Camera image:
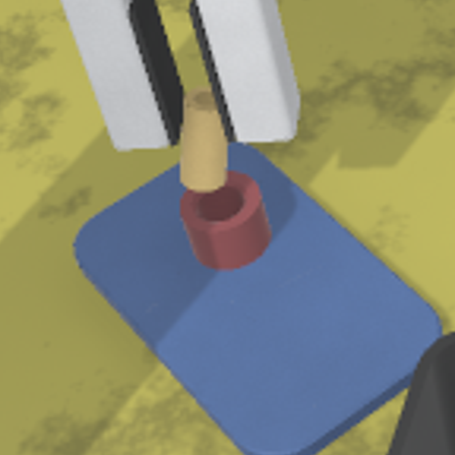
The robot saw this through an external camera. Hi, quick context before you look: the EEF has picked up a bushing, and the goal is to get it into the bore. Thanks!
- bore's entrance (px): (219, 200)
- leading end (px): (202, 177)
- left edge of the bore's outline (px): (196, 208)
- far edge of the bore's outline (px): (214, 184)
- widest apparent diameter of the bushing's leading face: 46 px
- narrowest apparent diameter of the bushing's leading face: 27 px
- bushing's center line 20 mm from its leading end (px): (207, 106)
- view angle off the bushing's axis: 53°
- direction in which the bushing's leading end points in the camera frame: [-0.11, 0.83, 0.55]
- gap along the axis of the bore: 6 mm
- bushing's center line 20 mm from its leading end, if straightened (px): (183, 116)
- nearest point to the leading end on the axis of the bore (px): (214, 183)
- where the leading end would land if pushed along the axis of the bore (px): (208, 194)

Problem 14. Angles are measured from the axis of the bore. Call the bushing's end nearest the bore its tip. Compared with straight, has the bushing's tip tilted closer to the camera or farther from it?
Closer to the camera.

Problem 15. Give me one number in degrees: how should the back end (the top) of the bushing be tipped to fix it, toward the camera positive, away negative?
+6°

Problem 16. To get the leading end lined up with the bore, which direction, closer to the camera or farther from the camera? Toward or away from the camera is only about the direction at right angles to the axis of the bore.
closer

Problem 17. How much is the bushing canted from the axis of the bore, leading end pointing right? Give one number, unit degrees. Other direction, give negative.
-17

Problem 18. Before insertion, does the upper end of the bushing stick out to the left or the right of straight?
right
